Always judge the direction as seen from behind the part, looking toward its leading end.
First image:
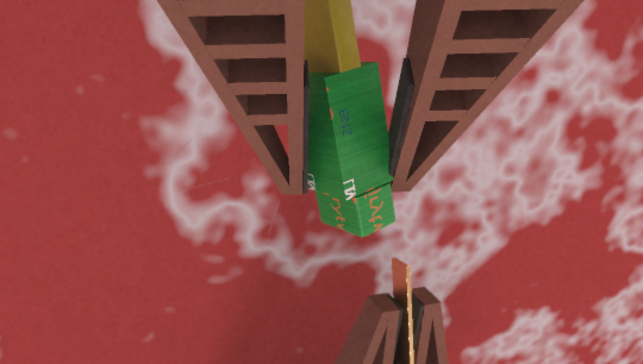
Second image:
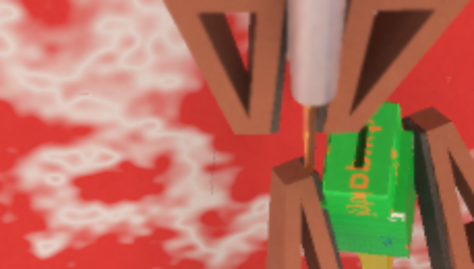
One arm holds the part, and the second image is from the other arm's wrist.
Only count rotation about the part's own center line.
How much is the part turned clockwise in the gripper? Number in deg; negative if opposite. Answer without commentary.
-32
